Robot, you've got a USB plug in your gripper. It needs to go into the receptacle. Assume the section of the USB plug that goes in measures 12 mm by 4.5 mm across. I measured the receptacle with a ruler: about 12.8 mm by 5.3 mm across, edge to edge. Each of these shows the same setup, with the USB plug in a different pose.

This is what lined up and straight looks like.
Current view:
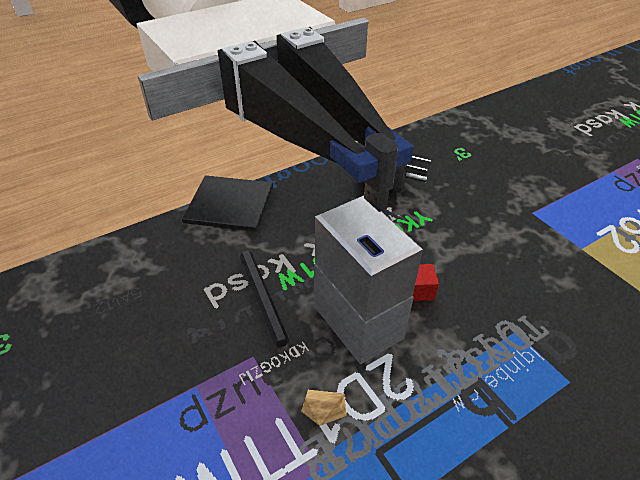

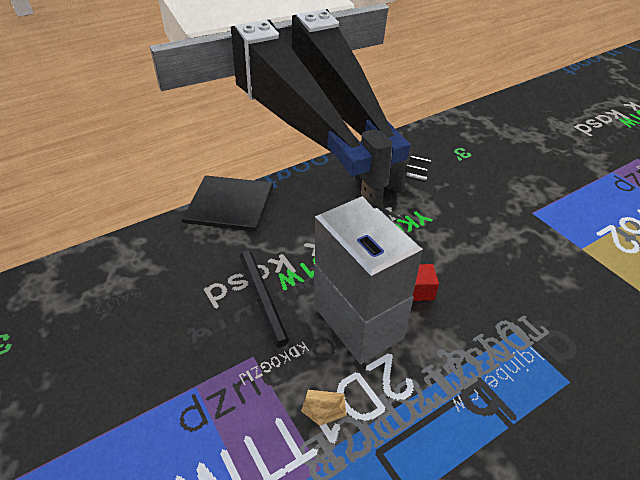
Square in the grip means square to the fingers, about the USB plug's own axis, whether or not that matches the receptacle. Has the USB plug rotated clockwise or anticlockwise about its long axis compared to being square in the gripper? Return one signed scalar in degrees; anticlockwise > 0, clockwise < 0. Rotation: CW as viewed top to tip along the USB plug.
0
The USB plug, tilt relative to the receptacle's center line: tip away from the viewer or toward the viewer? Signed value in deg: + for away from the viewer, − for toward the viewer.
-1
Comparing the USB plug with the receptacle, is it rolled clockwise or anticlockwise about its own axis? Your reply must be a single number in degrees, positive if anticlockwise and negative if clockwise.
-6
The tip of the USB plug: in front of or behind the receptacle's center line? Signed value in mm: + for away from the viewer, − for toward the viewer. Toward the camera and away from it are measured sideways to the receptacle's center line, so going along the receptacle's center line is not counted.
2.1
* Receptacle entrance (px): (370, 245)

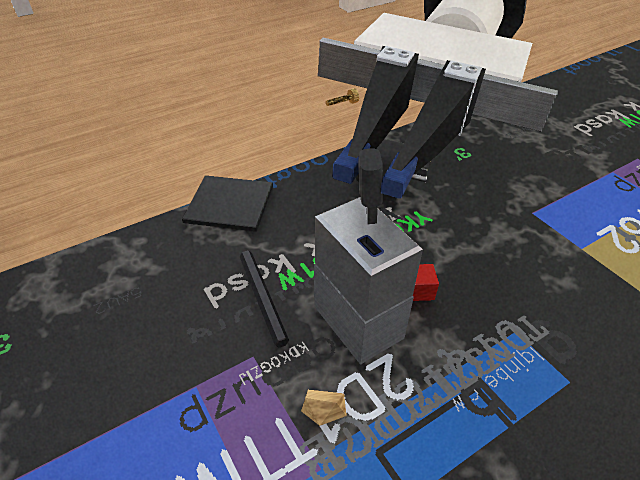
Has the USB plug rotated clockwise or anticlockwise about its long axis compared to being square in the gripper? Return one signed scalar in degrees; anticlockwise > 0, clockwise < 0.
27
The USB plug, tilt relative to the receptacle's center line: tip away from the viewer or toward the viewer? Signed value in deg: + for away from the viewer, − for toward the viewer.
4
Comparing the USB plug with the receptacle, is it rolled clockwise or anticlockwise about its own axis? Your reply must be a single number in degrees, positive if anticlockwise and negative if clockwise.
-30
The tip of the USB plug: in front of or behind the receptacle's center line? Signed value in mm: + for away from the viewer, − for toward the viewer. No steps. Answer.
-1.2
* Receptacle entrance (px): (370, 245)

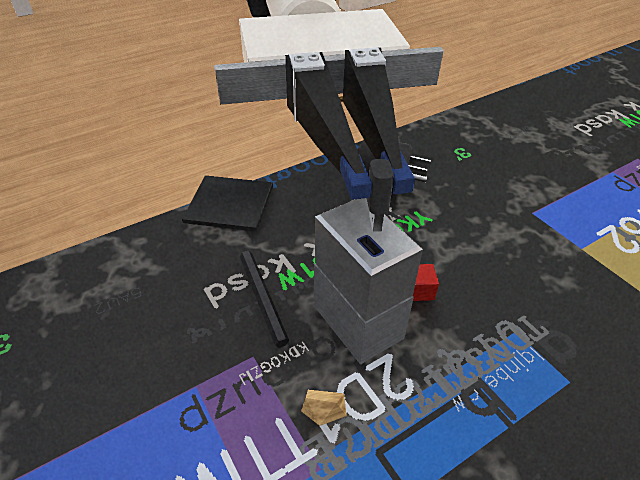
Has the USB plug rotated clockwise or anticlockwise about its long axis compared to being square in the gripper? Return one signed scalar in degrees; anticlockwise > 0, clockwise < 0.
-7
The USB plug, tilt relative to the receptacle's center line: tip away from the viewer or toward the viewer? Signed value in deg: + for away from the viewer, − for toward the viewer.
0
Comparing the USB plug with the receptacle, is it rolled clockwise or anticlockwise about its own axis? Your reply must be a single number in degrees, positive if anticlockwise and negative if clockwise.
-29
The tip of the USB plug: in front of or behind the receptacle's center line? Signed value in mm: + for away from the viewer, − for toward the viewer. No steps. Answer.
4.3
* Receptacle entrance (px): (370, 245)

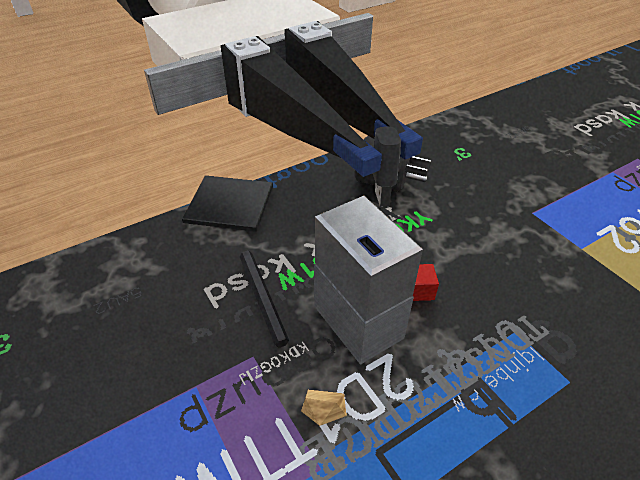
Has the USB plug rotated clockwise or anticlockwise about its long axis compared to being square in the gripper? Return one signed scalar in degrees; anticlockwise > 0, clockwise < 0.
-26
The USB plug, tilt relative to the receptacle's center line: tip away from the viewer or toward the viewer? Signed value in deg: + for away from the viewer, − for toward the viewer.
-2
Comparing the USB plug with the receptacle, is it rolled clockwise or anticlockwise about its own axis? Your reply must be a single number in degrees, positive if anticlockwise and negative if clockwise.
-26
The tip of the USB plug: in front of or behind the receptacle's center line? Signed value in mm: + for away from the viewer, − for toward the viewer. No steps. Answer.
2.2
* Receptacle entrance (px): (370, 245)

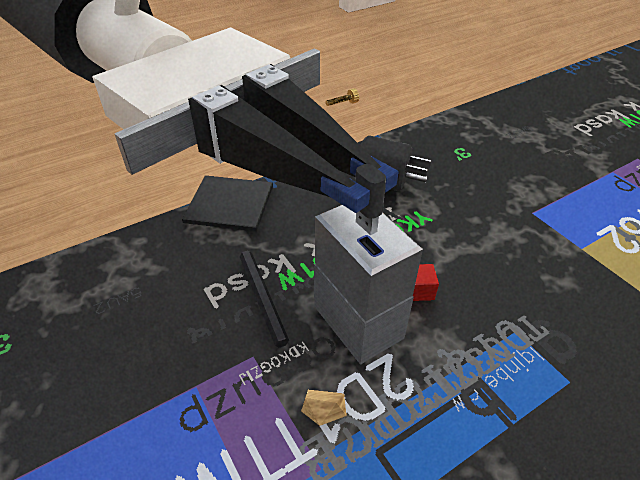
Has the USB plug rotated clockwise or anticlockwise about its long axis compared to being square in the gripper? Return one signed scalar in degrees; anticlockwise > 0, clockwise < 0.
-10
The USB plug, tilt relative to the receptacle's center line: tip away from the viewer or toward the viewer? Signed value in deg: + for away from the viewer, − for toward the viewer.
0
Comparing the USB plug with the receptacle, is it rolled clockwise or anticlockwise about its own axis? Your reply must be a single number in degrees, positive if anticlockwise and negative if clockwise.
2
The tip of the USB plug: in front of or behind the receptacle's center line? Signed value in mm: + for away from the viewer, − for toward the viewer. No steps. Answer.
4.6
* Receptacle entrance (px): (370, 245)

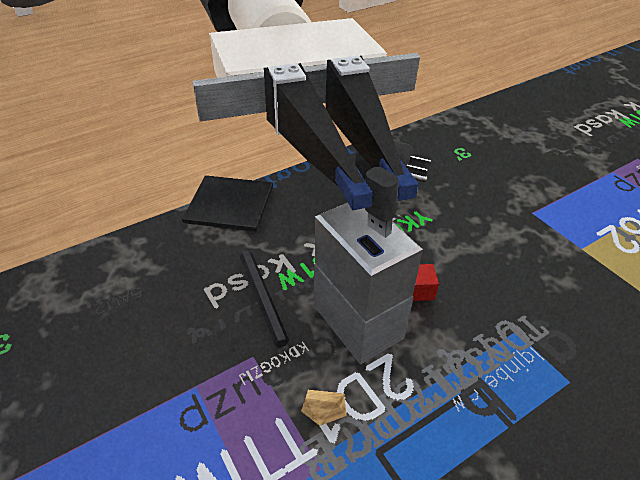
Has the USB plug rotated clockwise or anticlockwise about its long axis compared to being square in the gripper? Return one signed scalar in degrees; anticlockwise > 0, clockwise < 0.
25
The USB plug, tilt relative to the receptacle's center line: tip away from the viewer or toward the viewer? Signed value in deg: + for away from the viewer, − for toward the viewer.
3
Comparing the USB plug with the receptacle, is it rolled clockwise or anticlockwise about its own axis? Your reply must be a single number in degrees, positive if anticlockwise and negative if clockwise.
10
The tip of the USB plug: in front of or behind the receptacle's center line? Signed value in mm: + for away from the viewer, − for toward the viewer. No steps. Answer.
0.7
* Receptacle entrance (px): (370, 245)
